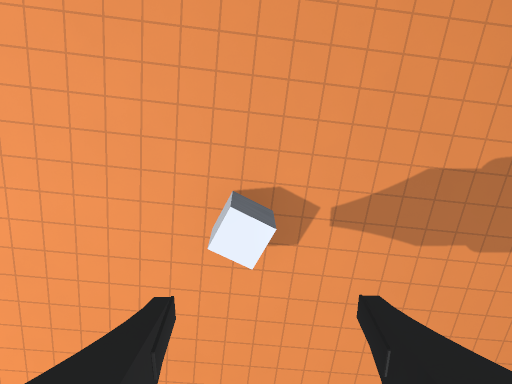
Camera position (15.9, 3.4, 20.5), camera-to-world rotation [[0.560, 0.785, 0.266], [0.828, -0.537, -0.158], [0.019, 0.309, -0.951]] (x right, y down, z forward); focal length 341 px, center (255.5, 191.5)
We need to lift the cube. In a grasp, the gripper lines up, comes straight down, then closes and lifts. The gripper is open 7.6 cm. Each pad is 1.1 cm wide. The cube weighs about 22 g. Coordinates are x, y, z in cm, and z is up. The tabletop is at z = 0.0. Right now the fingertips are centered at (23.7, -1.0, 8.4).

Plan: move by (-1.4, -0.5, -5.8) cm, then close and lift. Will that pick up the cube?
Yes.
